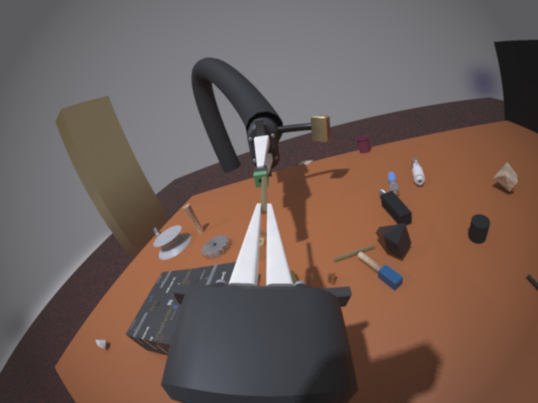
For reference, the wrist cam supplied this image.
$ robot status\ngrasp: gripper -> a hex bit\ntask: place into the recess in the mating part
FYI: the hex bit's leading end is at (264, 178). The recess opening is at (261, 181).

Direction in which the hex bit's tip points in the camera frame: [-0.01, -0.59, 0.81]
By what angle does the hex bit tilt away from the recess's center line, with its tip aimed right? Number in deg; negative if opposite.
-1
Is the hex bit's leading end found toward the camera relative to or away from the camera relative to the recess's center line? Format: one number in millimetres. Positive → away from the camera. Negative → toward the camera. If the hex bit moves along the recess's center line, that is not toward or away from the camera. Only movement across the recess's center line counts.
-8.0
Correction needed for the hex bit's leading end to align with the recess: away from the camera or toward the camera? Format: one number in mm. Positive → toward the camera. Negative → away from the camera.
-8.0
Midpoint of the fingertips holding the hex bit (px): (264, 206)
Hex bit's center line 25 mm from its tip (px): (264, 193)
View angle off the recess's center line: 27°
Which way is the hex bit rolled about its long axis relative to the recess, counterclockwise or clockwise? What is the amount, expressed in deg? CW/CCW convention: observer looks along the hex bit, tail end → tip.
Hard to tell from this view: somewhere between 10° clockwise and 40° counterclockwise. A closer look or another angle would help.
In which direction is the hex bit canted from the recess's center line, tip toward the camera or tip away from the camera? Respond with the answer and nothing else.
Toward
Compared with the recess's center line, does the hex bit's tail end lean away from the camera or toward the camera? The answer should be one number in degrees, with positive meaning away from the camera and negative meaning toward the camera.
+3
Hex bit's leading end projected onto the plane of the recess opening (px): (264, 174)
